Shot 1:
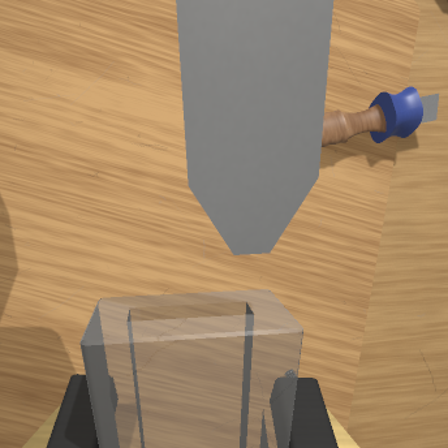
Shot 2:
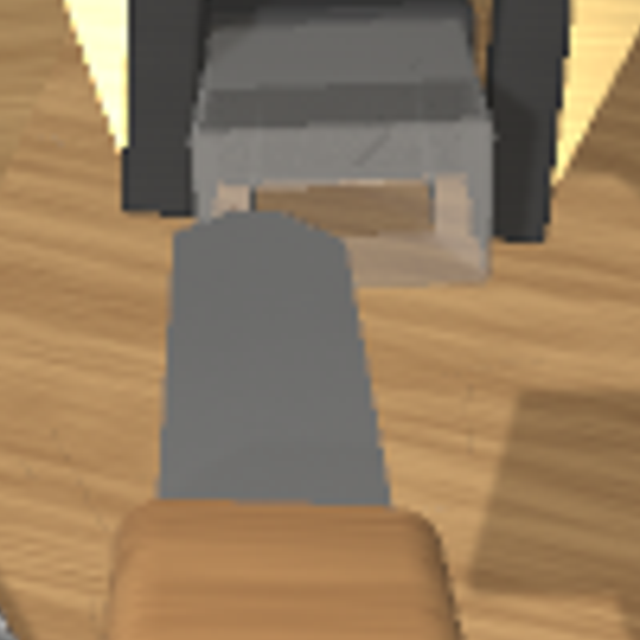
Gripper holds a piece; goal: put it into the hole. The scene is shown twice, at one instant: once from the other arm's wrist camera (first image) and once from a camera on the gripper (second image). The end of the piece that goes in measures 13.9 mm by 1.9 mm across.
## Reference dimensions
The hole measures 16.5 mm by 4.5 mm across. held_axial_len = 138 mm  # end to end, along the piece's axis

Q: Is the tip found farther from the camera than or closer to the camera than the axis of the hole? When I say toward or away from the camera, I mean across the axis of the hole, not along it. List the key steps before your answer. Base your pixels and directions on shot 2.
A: Shot 2: tip at (257, 216), hole at (343, 211)
Shot 1: tip at (251, 253), hole at (190, 310)
Let g be the gap along the axis, d the offset away from shot 2's camera, and s the offset to the right in shot 2
s ≈ -7.5 mm
In shot 2 it looks 0.0 mm out along the axis: 0.31 g + 0.95 d + 0.07 s = 0.0
In shot 1 it looks 6.7 mm out along the axis: 0.92 g + 0.4 d - 0.01 s = 6.7
Solving: g = 8.1 mm, d = -2.1 mm
=> Closer
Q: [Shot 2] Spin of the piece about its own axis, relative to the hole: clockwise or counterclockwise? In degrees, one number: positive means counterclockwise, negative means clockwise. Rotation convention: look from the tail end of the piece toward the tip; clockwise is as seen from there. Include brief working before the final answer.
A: Across its tip, its midline runs from (232, 215) to (282, 217)
Matched to the hole, that would run from (232, 217) to (282, 215)
So it's rolled about 6° clockwise
=> -6
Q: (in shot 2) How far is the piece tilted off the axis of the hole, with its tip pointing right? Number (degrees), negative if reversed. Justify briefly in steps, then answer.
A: Tip at (257, 216)
50 mm back along its center line: (273, 486)
If it were straight, that would be at (237, 490)
The difference has a component of 35.5 px right
At about 16.36 px/mm, that's 35.5 / 16.36 = 2.2 mm
Its tail end leans asin(2.2 / 50) = 3° that way, so its tip points left
=> -3
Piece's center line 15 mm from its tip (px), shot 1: (252, 106)
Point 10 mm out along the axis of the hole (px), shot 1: (188, 236)
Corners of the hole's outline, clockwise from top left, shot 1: (129, 307), (246, 301), (254, 314), (126, 321)
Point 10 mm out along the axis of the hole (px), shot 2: (345, 250)
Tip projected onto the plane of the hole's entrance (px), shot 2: (259, 185)
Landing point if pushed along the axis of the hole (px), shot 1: (248, 315)
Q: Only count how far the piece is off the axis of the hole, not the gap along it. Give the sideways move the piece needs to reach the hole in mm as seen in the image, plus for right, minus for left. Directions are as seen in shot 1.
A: -7.7 mm
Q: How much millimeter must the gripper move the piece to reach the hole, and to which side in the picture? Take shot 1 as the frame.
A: 7.7 mm to the left
